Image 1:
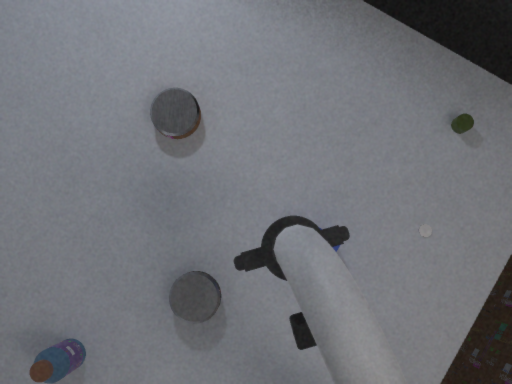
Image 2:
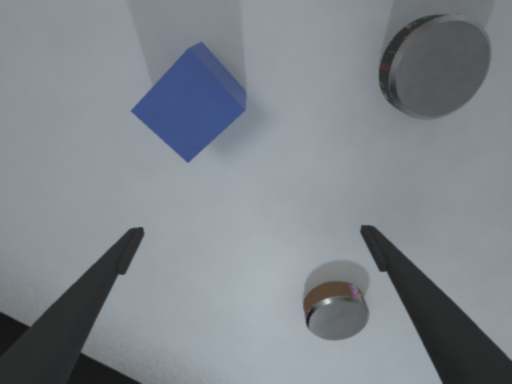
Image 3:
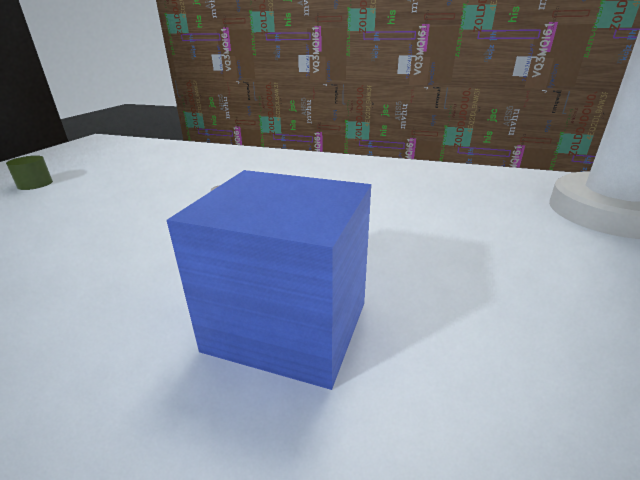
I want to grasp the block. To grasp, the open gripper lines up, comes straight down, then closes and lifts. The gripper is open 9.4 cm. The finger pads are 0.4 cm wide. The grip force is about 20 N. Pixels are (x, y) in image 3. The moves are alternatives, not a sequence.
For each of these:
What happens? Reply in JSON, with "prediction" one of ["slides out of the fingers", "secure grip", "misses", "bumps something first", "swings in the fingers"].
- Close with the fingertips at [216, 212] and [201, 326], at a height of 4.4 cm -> {"prediction": "slides out of the fingers"}
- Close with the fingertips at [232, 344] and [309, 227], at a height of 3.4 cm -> {"prediction": "secure grip"}
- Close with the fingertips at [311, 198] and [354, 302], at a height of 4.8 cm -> {"prediction": "slides out of the fingers"}
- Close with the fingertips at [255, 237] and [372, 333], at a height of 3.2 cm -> {"prediction": "bumps something first"}
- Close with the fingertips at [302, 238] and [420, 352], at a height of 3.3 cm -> {"prediction": "slides out of the fingers"}
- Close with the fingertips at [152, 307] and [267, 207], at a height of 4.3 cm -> {"prediction": "secure grip"}
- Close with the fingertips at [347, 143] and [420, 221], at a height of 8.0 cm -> {"prediction": "misses"}
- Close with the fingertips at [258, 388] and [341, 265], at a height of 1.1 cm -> {"prediction": "secure grip"}
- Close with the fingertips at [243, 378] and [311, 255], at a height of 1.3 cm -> {"prediction": "secure grip"}
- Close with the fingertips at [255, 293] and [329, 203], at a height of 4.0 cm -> {"prediction": "bumps something first"}
